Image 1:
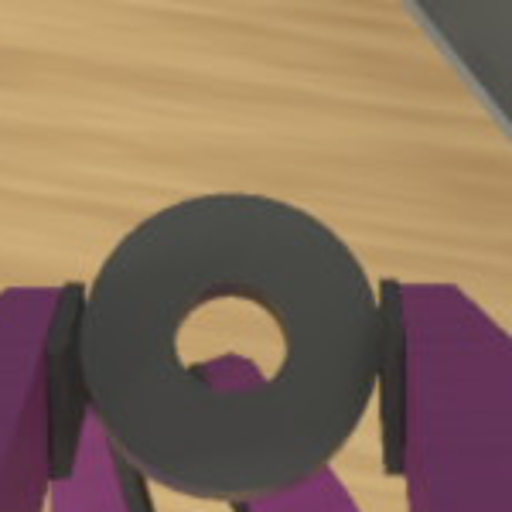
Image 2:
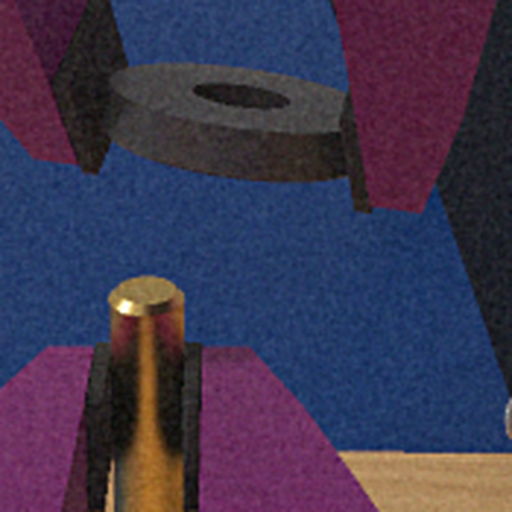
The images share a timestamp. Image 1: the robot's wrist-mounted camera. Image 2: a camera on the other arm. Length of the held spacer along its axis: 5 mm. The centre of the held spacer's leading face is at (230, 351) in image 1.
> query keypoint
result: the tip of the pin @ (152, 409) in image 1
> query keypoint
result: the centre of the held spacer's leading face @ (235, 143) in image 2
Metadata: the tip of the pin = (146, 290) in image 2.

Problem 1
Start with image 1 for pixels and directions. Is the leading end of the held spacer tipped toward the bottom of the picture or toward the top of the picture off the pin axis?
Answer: Down
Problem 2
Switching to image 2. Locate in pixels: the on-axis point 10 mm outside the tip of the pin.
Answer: (145, 210)
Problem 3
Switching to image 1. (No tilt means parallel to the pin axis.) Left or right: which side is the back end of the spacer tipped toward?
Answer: Right
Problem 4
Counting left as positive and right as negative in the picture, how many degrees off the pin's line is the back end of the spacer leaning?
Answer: -4.3°
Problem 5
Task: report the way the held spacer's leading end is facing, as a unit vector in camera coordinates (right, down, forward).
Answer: [-0.09, 0.46, 0.88]
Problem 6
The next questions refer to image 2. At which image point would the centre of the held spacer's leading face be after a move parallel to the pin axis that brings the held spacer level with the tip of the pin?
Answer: (234, 283)
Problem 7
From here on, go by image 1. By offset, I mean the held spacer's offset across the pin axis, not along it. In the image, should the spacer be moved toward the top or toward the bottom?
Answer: Bottom
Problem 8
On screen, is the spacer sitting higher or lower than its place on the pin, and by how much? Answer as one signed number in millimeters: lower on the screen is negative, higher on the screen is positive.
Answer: +4.8 mm
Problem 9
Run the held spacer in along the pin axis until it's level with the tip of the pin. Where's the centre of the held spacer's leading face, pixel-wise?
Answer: (236, 364)
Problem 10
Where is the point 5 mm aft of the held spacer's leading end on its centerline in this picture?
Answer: (232, 338)
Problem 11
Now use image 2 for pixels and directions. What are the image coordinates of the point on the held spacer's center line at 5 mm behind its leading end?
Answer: (241, 99)
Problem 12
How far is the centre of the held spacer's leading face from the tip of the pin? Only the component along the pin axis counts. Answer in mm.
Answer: 17.4 mm
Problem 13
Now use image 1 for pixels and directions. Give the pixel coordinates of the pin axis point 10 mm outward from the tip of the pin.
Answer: (145, 404)
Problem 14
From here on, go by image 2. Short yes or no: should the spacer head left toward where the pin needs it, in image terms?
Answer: Yes
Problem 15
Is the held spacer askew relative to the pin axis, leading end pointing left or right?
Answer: Left
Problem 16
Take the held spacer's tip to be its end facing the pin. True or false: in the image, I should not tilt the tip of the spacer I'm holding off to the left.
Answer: True
